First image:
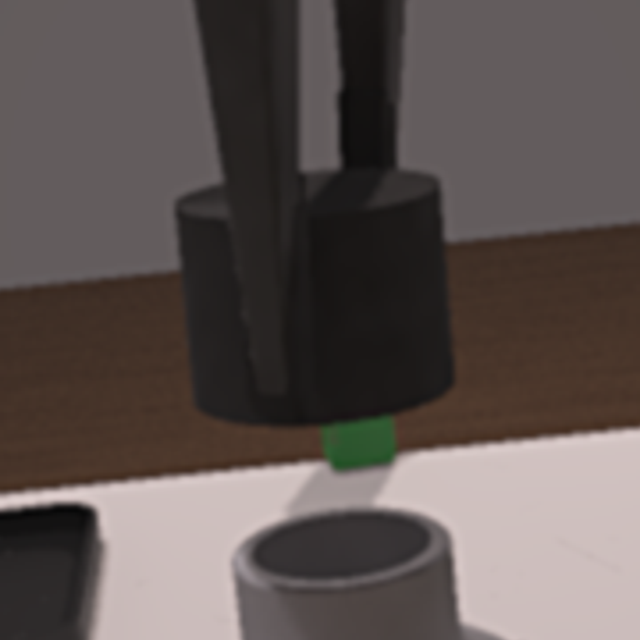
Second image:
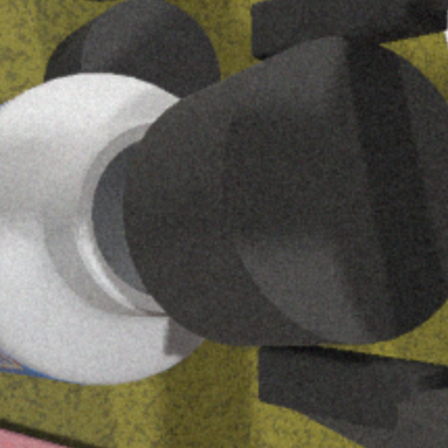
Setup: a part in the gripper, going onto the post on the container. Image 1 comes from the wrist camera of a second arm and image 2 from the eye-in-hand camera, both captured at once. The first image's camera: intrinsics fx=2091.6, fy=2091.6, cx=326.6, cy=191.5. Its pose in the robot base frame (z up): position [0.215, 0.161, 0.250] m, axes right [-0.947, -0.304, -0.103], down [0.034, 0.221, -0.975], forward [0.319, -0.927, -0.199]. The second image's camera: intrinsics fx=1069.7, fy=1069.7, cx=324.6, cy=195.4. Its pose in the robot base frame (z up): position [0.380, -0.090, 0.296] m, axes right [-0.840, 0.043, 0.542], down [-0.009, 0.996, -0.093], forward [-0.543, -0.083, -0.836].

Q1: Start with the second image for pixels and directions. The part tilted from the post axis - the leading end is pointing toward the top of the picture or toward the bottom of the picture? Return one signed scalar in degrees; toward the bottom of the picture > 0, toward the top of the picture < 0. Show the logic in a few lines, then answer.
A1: Leading end at (244, 214)
20 mm back along its center line: (323, 196)
If it were straight, that would be at (322, 202)
The difference has a component of 5.3 px toward the top of the picture
At about 8.1 px/mm, that's 5.3 / 8.1 = 0.7 mm
Its rear end leans asin(0.7 / 20) = 2° that way, so its leading end points toward the bottom of the picture
Final answer: 2
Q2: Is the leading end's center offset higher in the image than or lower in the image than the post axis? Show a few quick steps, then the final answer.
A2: Leading end at (244, 214), post at (170, 216)
Gap along the axis ≈ 23.4 mm
Pushed straight on, it lands at (173, 226)
Its miss has a component of 10.6 px toward the bottom of the picture
Scale that way ≈ 6.36 px/mm
Offset = 10.6 / 6.36 = 1.7 mm
Final answer: Lower
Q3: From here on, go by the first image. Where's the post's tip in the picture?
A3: (341, 545)
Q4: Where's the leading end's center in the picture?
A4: (324, 390)
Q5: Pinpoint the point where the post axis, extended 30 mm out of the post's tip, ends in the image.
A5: (319, 340)
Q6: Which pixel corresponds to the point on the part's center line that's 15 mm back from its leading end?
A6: (315, 284)
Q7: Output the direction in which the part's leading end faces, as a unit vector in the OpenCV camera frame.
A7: [0.08, 0.98, 0.17]
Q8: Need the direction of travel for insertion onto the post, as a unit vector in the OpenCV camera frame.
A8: [0.10, 0.97, 0.20]
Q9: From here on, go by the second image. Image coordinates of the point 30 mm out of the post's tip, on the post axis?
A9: (264, 199)
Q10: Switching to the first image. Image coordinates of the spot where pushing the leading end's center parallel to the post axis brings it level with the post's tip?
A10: (341, 549)
